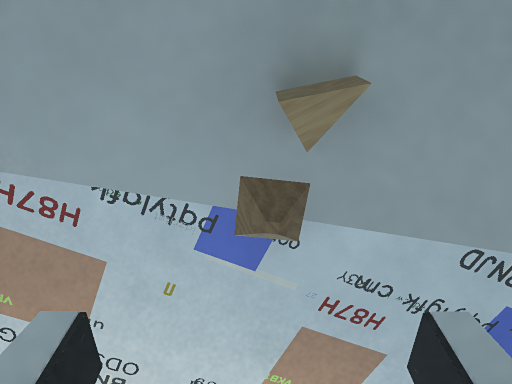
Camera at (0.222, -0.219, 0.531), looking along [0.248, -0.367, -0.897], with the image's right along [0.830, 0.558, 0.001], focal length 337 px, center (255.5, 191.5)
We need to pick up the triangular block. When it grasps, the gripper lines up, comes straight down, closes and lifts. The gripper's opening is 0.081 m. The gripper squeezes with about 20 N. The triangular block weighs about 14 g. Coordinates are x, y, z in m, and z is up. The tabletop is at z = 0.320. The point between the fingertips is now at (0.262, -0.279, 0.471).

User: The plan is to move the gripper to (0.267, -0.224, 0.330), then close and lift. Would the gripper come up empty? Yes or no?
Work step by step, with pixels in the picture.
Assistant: Open fingertips: (245, 83) and (386, 83)
Their height above the table: 0.010 m
Way in: clear.
The fingers overlap it by 0.021 m from their tips.
Width at the pads: 0.047 m
Once gripped, the pads press on it head-on.
Weight: about 14 g
Center of mass: (314, 107), 0.011 m horizontally from the middle of where it's gripped
The pads can hold that.
Answer: No

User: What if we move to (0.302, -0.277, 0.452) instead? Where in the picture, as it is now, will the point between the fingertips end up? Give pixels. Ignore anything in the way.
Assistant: (357, 334)

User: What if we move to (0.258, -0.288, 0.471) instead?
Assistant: (222, 355)

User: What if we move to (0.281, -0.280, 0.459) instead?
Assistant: (305, 334)

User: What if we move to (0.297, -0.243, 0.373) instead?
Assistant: (352, 163)

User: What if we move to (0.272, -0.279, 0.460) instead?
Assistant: (284, 323)

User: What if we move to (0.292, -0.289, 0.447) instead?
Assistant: (310, 333)

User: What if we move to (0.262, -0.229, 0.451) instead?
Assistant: (365, 159)

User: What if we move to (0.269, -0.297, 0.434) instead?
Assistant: (243, 294)
